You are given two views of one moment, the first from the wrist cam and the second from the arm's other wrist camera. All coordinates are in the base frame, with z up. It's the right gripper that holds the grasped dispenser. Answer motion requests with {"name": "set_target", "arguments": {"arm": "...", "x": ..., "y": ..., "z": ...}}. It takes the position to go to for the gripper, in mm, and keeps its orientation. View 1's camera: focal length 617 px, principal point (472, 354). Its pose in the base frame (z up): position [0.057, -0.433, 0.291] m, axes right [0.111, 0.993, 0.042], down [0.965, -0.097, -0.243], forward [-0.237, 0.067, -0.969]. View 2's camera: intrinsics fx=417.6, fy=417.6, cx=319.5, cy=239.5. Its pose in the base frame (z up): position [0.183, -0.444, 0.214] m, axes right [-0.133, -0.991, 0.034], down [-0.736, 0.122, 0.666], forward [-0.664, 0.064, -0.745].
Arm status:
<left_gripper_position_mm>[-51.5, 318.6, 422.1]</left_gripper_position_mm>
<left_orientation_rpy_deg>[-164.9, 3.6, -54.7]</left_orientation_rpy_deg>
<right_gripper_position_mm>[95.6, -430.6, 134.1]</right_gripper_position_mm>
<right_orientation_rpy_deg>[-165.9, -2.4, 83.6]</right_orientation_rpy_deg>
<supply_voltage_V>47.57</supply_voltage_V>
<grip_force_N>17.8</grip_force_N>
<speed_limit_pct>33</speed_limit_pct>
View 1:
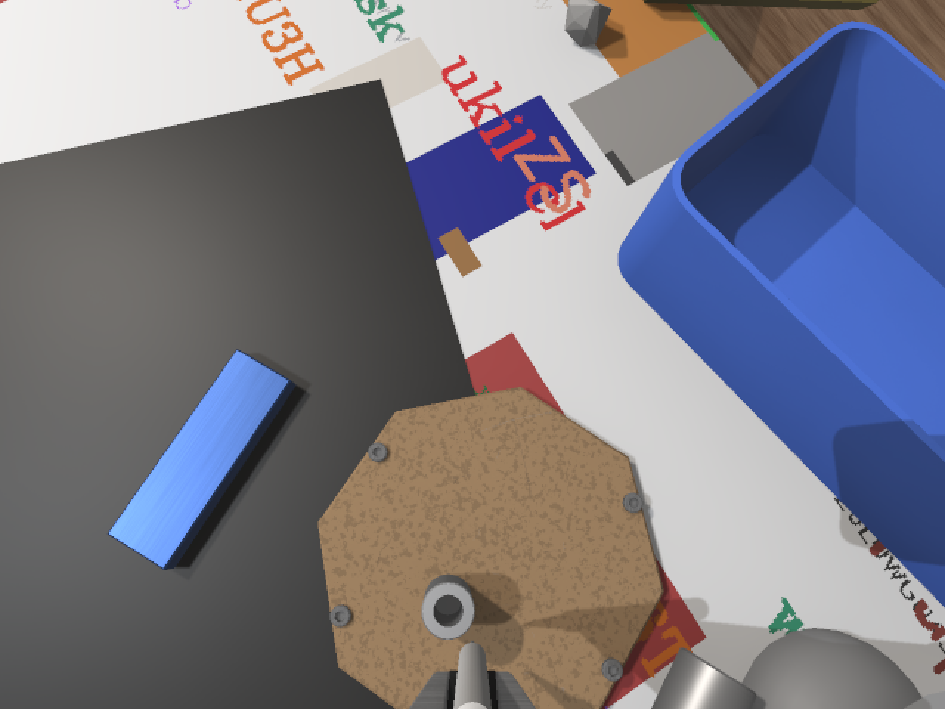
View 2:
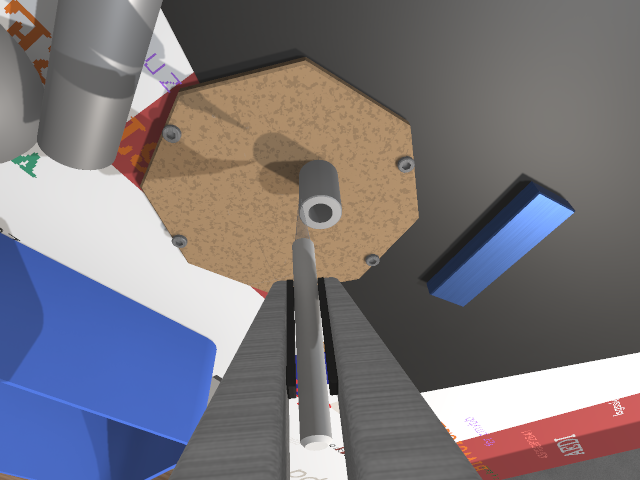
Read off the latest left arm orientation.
[-164.9, 3.6, -54.7]
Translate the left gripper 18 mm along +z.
{"name": "set_target", "arguments": {"arm": "left", "x": -51.5, "y": 318.6, "z": 440.1}}
